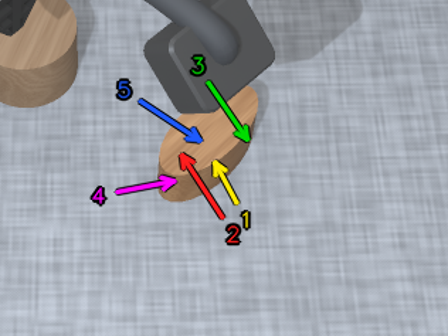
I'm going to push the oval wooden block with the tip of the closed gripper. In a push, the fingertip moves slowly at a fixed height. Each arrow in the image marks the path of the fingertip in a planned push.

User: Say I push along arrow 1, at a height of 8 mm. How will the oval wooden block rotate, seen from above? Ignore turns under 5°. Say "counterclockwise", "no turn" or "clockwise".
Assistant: no turn
